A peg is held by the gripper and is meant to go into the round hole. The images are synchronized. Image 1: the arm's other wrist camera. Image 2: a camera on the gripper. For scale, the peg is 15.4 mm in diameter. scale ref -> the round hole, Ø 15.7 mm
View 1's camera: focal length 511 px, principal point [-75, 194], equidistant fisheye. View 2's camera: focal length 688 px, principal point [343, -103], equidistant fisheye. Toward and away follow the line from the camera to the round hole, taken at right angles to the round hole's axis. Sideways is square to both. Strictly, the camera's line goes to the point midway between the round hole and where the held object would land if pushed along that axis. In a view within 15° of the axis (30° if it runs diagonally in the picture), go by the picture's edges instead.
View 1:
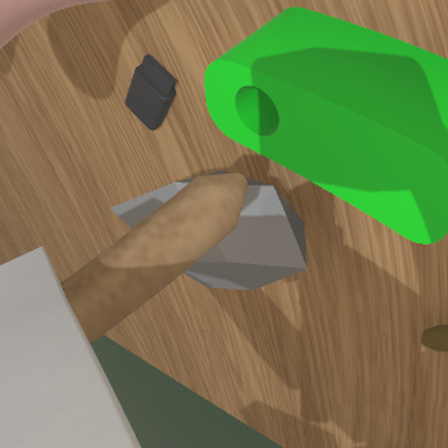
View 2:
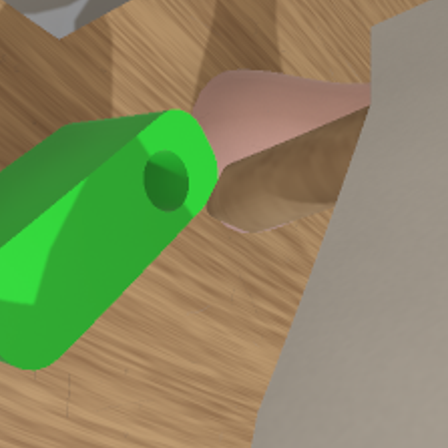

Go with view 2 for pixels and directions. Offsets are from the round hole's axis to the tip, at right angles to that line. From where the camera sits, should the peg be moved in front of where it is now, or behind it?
behind
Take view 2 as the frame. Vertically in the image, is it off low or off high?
Low
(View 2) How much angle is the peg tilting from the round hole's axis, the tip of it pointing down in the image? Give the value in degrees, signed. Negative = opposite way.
13
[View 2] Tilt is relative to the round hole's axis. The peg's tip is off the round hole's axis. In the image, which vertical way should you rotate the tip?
Up
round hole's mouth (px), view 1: [256, 111]
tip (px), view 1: [241, 179]
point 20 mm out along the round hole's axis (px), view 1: [214, 146]
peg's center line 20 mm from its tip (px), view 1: [182, 230]
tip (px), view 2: [213, 208]
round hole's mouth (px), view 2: [166, 180]
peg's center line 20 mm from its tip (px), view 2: [285, 182]
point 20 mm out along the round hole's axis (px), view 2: [227, 177]
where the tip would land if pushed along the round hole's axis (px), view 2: [135, 209]
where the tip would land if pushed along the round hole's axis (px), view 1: [294, 130]
